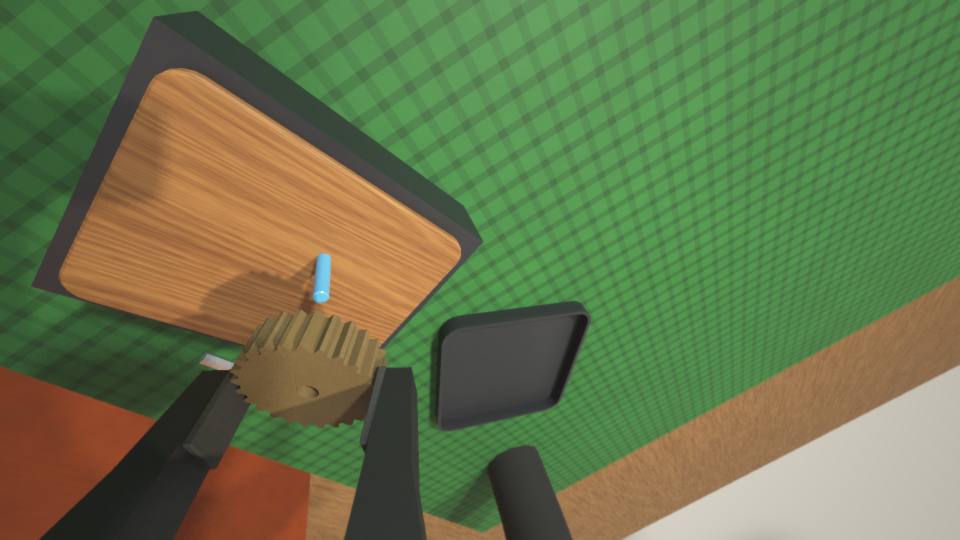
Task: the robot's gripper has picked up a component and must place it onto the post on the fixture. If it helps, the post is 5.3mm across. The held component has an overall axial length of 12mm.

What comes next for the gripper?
Swing the component's back end 15° right and 6° closer to the camera, pivoting on its leading end. Move the component 1.7 mm left and 2.9 mm closer to the camera. Then push it straight on.
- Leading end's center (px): [322, 355]
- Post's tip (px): [320, 297]
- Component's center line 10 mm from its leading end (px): [310, 384]
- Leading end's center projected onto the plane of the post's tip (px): [325, 304]
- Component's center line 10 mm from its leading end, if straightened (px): [320, 383]
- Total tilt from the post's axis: 16°
